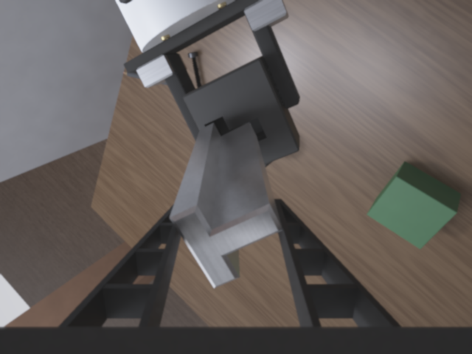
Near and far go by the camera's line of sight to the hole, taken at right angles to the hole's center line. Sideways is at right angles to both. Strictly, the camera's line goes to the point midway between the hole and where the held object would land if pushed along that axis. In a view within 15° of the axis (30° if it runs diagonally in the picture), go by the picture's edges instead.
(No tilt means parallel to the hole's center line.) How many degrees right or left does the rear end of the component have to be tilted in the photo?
8° left.
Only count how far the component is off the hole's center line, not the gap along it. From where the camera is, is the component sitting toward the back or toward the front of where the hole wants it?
back
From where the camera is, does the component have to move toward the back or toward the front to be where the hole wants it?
front
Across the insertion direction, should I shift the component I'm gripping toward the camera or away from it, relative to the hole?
I should shift it toward the camera.
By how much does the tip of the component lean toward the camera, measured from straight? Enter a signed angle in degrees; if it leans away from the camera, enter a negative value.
-7°
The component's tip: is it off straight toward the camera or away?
Away, by 7°.
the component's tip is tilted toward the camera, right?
no
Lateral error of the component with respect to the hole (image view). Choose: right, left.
Left
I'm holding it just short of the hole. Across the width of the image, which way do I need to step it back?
To the right.
